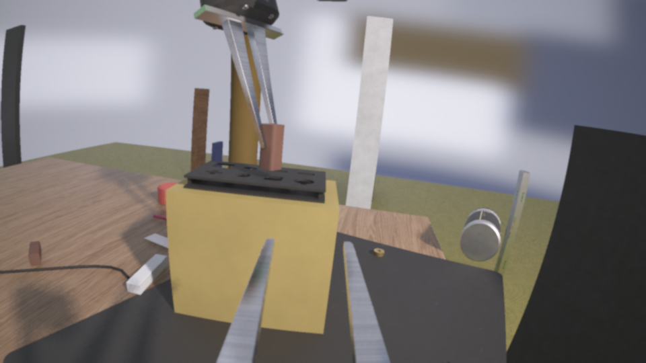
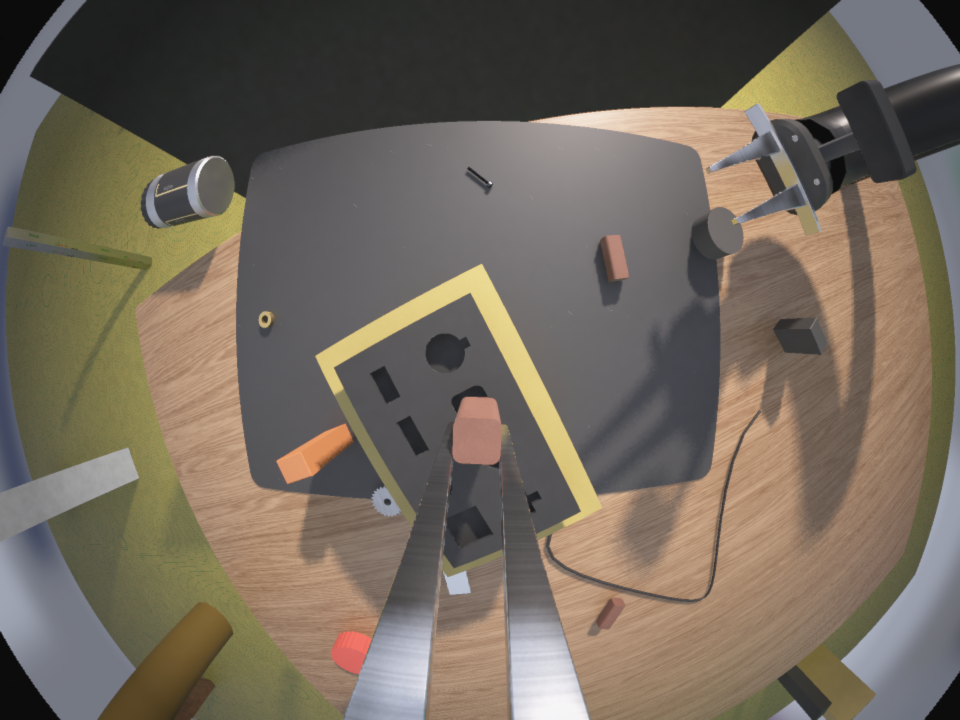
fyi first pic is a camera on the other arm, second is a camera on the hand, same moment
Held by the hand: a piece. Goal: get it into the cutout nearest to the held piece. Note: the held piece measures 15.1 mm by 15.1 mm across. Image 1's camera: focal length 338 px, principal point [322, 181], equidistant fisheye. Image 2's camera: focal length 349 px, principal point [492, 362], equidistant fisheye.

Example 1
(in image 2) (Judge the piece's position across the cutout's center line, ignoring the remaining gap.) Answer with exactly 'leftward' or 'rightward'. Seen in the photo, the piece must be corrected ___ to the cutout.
leftward
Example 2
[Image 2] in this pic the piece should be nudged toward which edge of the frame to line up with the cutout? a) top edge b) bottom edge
a
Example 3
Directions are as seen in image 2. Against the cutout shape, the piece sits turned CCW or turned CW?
CW
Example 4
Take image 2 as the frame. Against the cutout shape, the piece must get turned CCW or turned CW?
CCW
